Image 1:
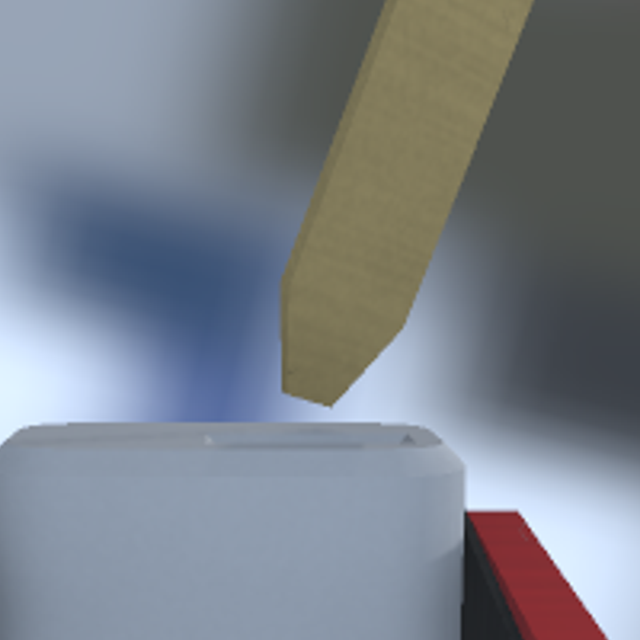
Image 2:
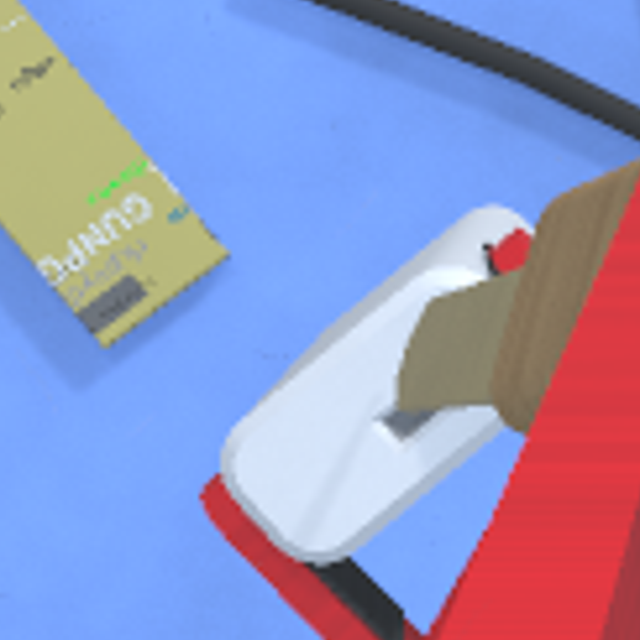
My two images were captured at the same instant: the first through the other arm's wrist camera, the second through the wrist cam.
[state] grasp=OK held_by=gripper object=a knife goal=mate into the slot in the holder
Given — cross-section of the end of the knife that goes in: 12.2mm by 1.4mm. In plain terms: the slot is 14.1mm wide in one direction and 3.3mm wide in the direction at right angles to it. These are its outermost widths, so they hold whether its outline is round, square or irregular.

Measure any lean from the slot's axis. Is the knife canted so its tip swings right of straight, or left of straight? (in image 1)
Left
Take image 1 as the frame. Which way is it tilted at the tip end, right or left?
left
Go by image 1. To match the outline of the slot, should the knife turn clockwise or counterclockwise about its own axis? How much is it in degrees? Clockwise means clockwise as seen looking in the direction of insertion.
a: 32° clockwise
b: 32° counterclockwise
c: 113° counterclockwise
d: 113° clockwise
a
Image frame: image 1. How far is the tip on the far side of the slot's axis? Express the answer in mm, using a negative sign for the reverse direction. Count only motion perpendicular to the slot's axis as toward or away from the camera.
5.5
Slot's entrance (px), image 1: (308, 438)
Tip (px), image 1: (307, 400)
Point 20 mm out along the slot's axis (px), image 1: (311, 172)
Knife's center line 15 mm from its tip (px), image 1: (375, 222)
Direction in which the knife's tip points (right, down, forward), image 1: [-0.35, 0.92, 0.20]
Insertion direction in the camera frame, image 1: [0.00, 0.98, 0.18]
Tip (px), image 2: (405, 359)
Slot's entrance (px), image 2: (439, 393)
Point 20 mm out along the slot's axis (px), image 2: (420, 430)
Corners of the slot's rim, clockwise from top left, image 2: (380, 423), (479, 341), (499, 363), (400, 445)
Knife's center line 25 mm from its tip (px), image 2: (451, 348)
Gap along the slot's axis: 2.4 mm
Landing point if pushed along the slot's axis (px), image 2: (408, 355)
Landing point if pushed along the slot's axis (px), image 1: (306, 429)
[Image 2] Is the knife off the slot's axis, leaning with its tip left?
Yes
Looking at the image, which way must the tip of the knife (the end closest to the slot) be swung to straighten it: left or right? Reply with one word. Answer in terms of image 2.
right
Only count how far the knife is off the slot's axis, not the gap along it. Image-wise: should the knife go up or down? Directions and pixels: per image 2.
Down
